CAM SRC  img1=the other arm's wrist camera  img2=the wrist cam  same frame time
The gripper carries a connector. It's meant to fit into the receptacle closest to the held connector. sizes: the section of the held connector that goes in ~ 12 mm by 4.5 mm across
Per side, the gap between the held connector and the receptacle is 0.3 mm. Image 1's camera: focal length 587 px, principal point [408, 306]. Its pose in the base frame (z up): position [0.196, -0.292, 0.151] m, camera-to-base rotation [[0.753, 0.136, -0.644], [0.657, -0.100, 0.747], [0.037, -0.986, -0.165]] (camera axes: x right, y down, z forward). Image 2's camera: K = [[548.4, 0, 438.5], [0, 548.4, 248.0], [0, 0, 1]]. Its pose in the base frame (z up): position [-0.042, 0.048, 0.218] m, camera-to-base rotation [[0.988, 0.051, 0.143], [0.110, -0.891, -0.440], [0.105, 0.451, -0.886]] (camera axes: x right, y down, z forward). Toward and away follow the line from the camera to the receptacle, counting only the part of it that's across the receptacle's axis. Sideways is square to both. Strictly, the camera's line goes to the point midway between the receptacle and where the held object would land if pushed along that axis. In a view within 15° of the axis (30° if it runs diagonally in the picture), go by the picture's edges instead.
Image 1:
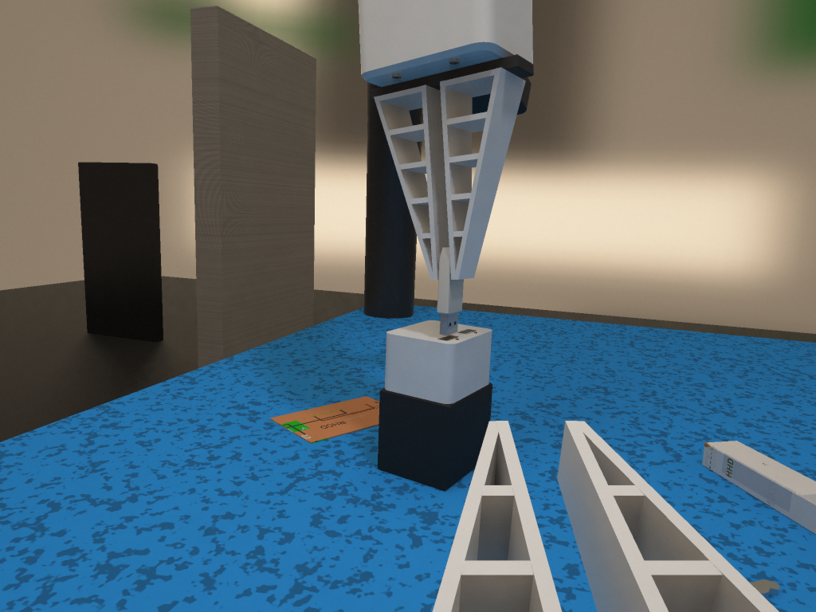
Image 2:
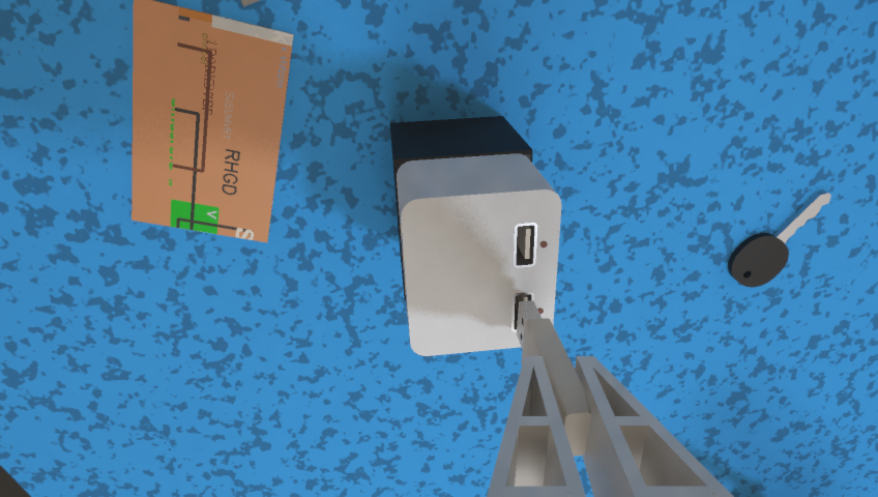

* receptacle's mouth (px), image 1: [448, 338]
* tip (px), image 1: [448, 333]
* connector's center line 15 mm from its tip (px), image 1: [449, 306]
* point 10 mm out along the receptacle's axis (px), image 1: [449, 320]
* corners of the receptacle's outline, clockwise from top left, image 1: [438, 339], [449, 335], [457, 336], [446, 340]
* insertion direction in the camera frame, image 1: [-0.04, 0.99, 0.16]
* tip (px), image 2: [524, 317]
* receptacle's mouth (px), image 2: [522, 312]
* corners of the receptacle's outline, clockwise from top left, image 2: [515, 295], [531, 294], [530, 328], [513, 330]
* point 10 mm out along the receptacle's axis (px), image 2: [531, 331]
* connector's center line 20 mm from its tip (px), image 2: [542, 359]
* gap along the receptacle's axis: 2.6 mm
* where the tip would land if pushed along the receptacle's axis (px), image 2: [522, 312]
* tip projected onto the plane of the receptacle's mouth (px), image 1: [448, 338]
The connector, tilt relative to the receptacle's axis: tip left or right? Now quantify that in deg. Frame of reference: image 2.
0°
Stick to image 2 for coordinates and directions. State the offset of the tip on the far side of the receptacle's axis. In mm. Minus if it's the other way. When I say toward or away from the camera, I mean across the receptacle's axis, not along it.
0.2
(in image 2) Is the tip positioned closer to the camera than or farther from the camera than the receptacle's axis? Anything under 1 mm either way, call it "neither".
neither
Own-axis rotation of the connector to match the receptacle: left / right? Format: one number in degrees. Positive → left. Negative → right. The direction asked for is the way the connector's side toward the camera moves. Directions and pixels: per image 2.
2
